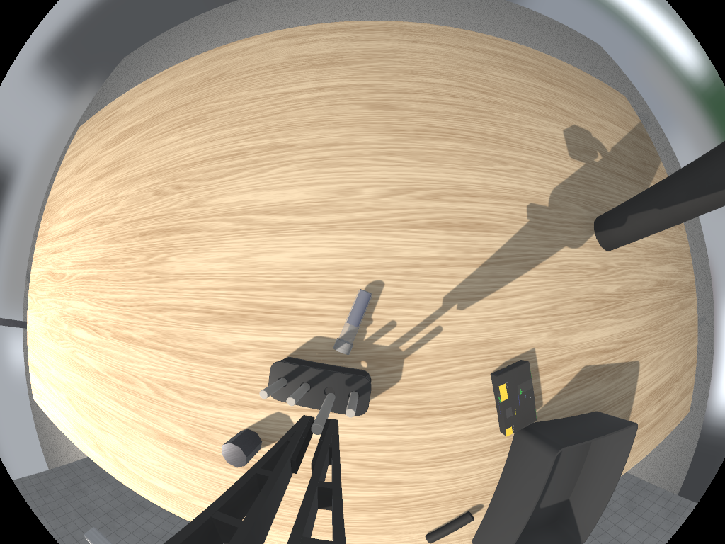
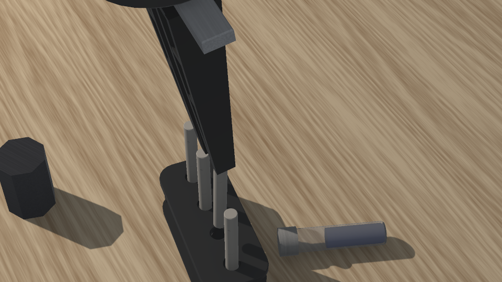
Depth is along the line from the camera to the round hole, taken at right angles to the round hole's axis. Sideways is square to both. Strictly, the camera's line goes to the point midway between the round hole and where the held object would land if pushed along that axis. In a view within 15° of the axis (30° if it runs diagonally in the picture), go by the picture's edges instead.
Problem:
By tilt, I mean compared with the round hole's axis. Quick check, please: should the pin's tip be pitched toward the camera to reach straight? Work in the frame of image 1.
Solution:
Yes
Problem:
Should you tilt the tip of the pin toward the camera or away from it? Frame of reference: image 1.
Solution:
toward
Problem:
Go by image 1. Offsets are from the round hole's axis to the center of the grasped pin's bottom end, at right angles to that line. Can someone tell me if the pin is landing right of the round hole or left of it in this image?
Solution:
It's landing right of it.
